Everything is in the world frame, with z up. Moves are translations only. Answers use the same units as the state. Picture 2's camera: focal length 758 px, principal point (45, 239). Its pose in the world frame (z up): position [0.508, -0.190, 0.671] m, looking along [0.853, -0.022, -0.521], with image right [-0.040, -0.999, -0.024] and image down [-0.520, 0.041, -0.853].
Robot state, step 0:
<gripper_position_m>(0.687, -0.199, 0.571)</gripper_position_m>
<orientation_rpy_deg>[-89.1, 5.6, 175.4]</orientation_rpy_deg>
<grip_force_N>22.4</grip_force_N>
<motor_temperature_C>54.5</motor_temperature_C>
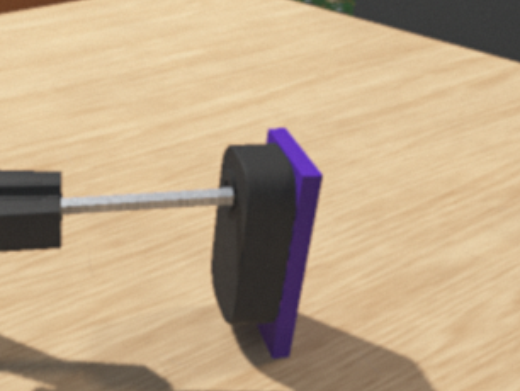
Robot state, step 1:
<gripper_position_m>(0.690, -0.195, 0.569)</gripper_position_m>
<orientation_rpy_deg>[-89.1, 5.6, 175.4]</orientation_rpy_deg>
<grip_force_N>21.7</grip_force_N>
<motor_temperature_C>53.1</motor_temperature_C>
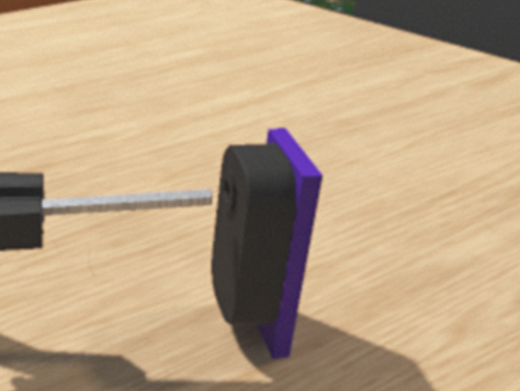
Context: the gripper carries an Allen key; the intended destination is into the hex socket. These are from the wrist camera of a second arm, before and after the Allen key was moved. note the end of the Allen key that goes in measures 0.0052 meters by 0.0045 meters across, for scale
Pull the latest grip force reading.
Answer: 21.7 N
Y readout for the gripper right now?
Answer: -0.195
